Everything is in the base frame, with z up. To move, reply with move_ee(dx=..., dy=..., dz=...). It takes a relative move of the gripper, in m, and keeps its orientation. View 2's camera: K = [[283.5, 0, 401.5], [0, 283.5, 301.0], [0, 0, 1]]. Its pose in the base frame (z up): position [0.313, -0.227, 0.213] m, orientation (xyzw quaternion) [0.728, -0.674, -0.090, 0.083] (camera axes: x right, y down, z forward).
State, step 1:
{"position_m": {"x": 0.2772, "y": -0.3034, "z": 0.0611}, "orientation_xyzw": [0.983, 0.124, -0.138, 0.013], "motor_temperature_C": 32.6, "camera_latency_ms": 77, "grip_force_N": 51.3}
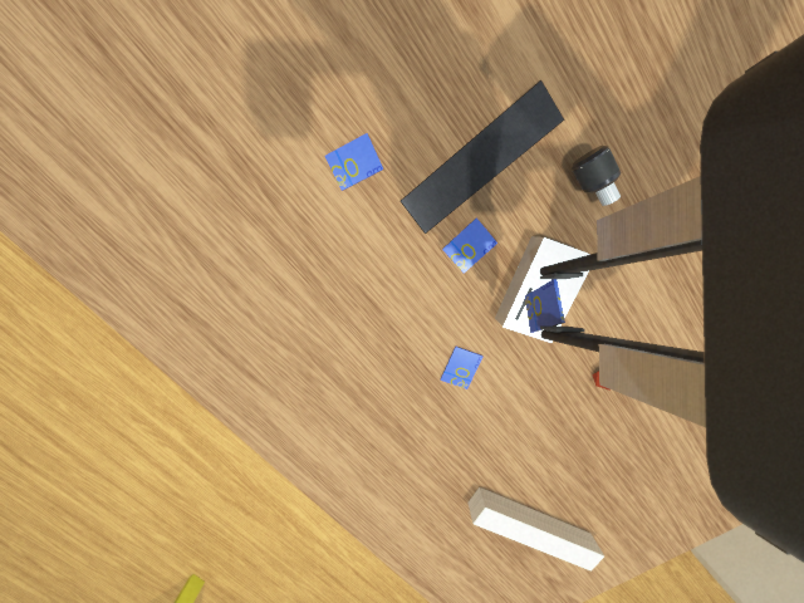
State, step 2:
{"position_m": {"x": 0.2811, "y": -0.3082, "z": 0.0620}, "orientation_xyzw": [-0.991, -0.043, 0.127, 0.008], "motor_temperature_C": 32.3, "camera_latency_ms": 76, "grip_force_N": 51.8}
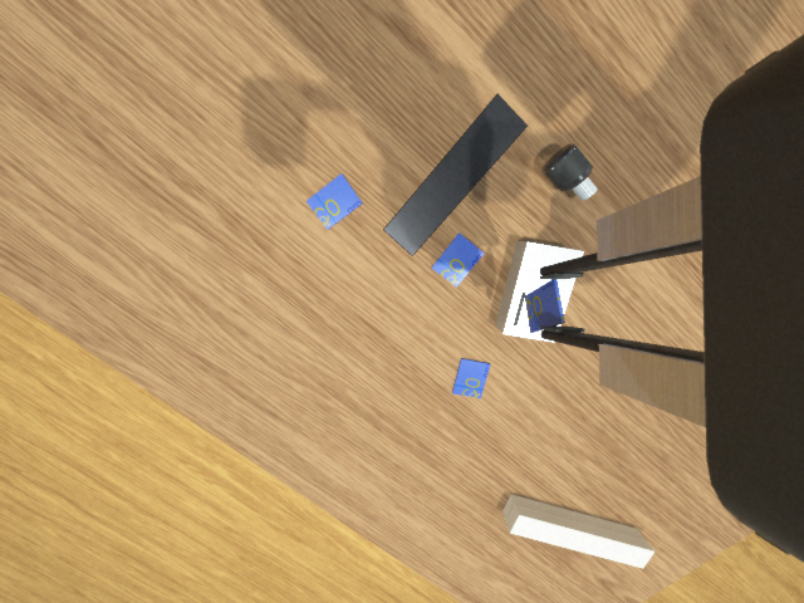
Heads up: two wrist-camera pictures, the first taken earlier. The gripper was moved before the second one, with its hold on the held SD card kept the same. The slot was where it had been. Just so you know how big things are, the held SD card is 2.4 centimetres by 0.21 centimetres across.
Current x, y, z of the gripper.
{"x": 0.2811, "y": -0.3082, "z": 0.0620}
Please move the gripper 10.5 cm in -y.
move_ee(dx=0.0000, dy=-0.1050, dz=0.0000)
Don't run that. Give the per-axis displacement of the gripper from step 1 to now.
{"x": 0.0039, "y": -0.0048, "z": 0.0009}
